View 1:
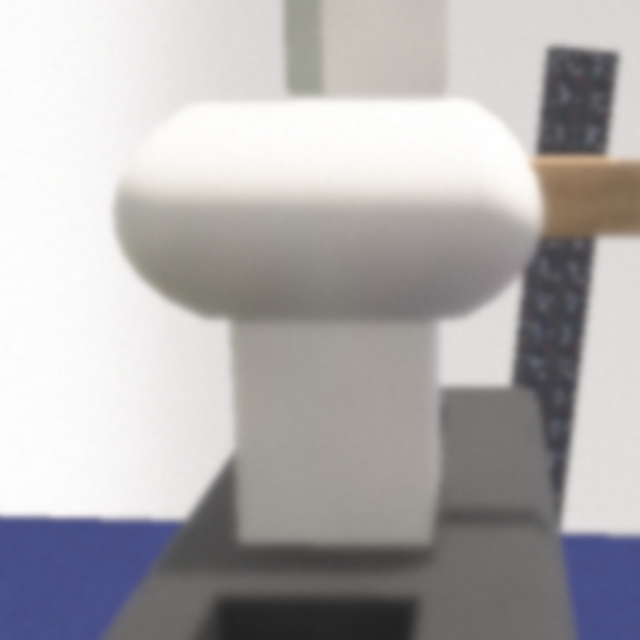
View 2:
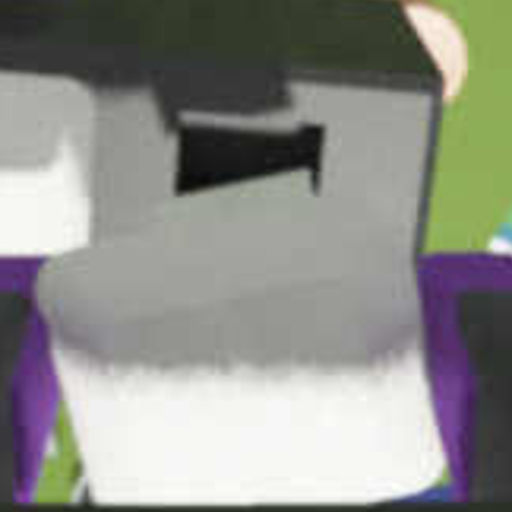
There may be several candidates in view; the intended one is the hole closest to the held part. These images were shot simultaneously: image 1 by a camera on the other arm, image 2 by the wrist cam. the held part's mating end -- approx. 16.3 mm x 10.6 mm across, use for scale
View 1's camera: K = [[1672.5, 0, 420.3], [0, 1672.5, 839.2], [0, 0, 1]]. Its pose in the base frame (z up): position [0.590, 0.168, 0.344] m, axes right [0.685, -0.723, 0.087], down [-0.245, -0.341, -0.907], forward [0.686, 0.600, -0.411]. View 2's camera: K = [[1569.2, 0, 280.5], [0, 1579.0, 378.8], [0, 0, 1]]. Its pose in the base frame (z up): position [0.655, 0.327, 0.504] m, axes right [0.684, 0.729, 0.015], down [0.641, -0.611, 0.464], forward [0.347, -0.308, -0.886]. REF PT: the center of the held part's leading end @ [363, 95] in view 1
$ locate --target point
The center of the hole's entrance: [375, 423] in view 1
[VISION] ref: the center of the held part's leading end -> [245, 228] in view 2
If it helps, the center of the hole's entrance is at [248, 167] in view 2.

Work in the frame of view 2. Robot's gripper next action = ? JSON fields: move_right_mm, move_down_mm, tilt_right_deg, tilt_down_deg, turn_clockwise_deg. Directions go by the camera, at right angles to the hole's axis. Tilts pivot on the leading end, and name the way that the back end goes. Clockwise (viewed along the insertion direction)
{"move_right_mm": 0.5, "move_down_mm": 0.6, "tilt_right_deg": 0, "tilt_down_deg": 0, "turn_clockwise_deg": 17}
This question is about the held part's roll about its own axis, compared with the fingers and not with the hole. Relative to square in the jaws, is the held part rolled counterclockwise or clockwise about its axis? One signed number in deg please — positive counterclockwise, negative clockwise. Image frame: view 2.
12
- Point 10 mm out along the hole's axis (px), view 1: [373, 313]
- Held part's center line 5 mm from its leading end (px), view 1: [362, 31]
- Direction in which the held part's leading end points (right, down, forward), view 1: [0.01, 0.91, 0.41]
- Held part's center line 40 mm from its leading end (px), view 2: [246, 364]
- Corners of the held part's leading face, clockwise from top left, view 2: [165, 200], [304, 170], [322, 256], [187, 285]
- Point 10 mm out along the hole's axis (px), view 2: [248, 189]
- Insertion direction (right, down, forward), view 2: [-0.02, -0.38, 0.92]
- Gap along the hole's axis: 0.0282 m
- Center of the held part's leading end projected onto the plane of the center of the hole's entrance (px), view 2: [244, 163]
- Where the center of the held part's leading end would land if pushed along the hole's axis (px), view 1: [369, 424]
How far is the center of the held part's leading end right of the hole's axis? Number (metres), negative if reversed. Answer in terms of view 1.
-0.0006
